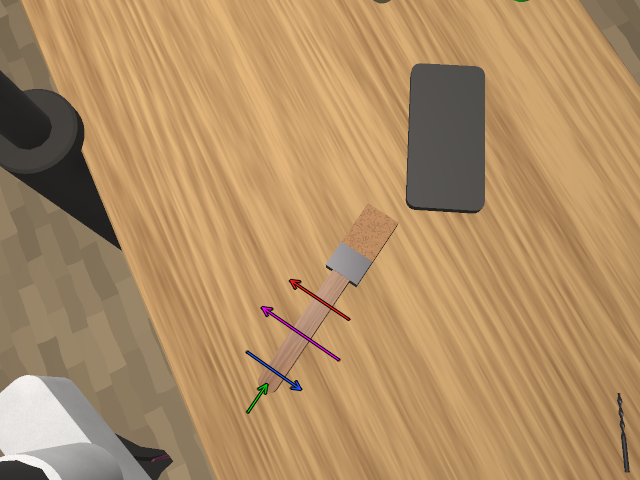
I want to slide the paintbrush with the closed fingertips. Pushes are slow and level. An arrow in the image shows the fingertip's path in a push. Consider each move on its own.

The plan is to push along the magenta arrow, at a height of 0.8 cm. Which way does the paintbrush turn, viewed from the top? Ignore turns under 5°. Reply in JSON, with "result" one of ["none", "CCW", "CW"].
{"result": "CW"}

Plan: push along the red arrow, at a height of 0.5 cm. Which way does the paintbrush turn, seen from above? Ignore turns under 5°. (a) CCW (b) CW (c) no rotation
b
